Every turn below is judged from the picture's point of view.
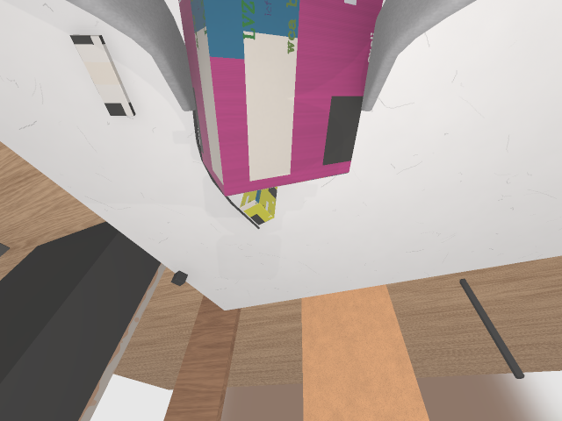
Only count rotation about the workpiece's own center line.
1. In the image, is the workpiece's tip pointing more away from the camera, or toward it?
Away
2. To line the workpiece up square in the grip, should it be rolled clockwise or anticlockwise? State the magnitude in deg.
Clockwise, 28°
